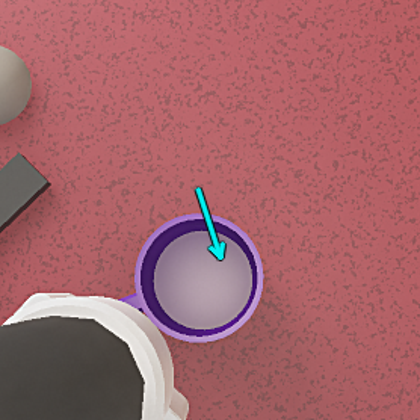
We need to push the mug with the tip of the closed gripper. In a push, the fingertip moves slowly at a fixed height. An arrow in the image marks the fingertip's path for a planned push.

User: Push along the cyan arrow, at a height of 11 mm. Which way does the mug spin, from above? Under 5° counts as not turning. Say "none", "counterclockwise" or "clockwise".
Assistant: clockwise
